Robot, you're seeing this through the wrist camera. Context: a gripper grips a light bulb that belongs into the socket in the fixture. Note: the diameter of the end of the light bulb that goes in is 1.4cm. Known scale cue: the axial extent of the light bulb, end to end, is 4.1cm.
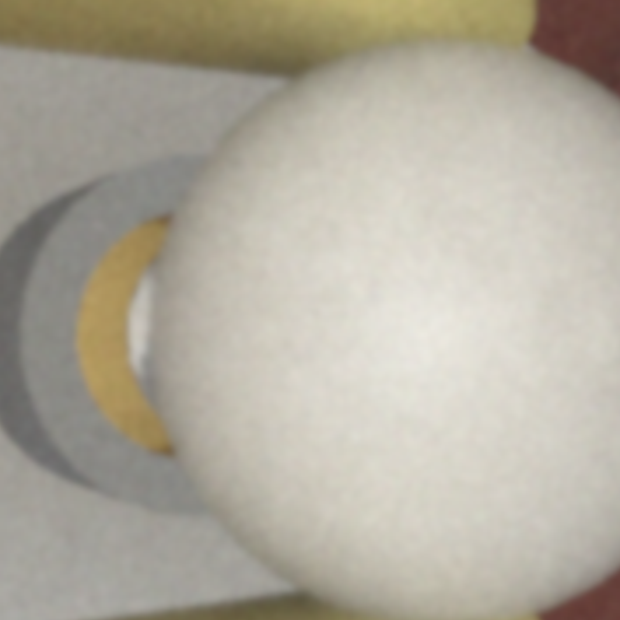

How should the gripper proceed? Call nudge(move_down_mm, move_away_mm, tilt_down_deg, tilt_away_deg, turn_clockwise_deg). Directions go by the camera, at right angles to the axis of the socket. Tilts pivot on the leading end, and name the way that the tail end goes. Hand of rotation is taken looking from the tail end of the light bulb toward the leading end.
nudge(0.0, -0.3, 0, 0, 0)
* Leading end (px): (239, 334)
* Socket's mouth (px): (201, 334)
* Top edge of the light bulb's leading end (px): (237, 218)
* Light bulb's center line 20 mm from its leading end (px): (361, 332)
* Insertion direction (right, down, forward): [-0.32, 0.03, 0.95]
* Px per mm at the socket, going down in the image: 16.4
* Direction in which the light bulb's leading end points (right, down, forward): [-0.32, 0.03, 0.95]
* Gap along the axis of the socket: 6.9 mm
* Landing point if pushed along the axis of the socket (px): (207, 335)
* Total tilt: 0°
